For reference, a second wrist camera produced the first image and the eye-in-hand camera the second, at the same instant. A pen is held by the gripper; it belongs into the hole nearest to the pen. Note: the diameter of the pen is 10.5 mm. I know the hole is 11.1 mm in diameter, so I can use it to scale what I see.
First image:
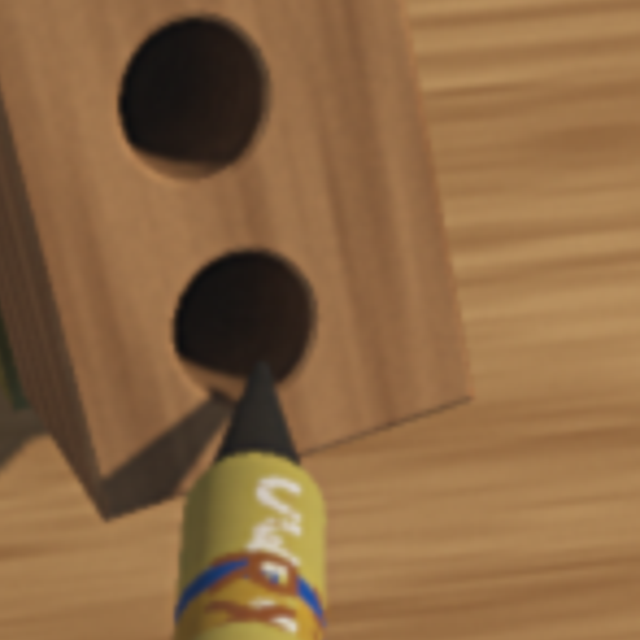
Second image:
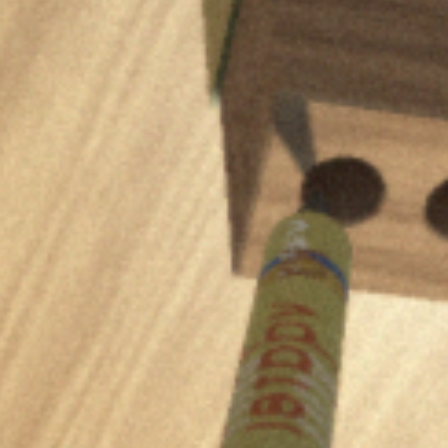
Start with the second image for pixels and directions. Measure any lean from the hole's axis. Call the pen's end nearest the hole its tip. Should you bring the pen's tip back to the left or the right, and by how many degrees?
The left, 5°
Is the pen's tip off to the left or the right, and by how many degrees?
The right, 5°
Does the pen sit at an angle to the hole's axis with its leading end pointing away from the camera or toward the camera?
Away
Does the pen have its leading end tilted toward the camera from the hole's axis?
No
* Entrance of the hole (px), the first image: [243, 328]
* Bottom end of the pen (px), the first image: [261, 366]
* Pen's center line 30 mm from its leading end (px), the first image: [250, 586]
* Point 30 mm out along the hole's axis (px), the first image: [341, 430]
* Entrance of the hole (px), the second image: [342, 192]
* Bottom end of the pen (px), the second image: [318, 194]
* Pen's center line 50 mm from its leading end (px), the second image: [293, 349]
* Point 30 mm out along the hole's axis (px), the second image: [366, 349]
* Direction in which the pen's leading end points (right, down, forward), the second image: [0.14, -0.52, 0.84]
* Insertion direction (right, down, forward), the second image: [-0.01, -0.77, 0.63]
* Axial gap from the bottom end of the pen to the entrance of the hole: 0.3 mm
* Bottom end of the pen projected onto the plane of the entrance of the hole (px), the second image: [318, 193]
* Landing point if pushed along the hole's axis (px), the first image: [260, 365]
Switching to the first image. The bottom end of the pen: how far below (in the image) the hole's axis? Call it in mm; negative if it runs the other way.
+2.9
